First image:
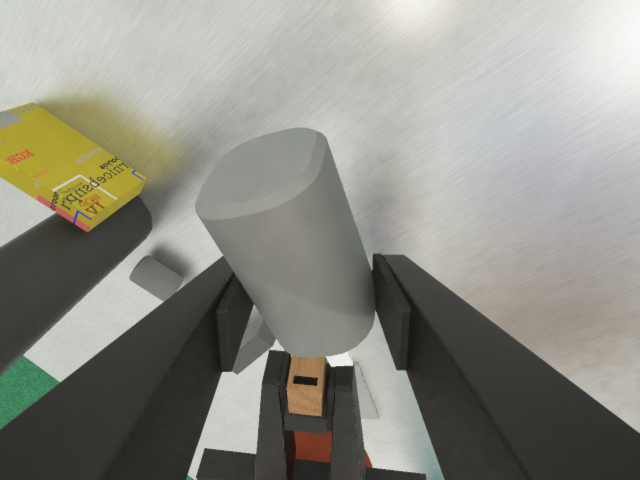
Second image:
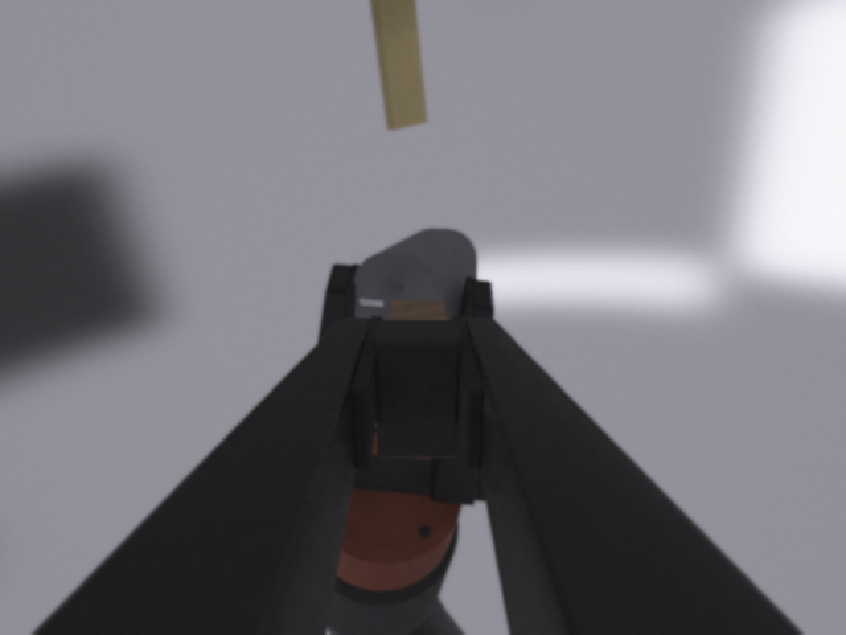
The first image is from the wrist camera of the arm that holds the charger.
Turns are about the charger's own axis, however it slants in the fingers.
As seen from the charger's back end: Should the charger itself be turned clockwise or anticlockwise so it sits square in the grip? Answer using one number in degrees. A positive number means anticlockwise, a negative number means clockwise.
+8.9

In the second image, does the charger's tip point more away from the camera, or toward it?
toward
